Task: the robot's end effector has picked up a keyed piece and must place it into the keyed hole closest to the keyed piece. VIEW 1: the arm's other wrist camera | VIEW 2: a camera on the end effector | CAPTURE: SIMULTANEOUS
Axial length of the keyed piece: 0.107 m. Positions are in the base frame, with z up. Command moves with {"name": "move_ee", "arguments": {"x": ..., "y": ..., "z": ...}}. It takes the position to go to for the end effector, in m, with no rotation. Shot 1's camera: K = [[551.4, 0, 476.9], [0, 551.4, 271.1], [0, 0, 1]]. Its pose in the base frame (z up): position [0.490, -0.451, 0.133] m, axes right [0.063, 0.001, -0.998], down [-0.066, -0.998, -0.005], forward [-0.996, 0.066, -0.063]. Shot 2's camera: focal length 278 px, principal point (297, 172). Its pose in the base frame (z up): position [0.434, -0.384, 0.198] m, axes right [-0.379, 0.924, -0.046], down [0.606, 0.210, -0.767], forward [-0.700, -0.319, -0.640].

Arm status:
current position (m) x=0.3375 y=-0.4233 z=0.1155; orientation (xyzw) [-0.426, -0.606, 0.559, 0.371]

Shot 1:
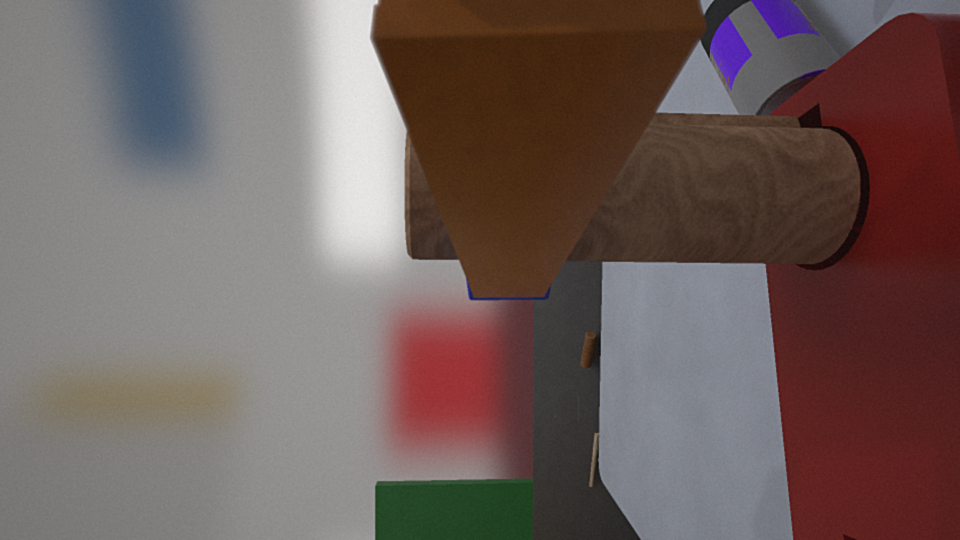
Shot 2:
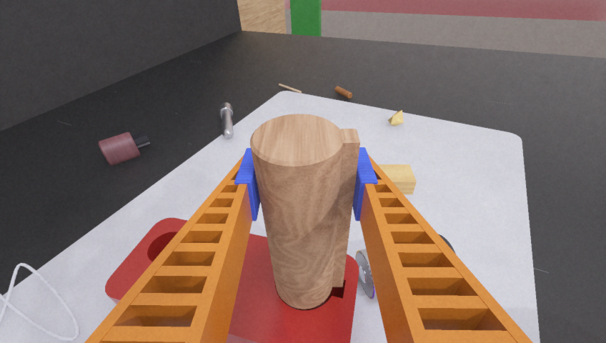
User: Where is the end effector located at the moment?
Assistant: x=0.3375 y=-0.4233 z=0.1155
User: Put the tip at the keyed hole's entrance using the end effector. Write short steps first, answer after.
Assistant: Now at x=0.3375 y=-0.4233 z=0.1155
Move by x=-0.0019 y=-0.0001 z=-0.0015
x: 0.3375 - 0.0019 = 0.3356
y: -0.4233 - 0.0001 = -0.4234
z: 0.1155 - 0.0015 = 0.1140
Answer: {"name": "move_ee", "arguments": {"x": 0.3356, "y": -0.4234, "z": 0.1140}}
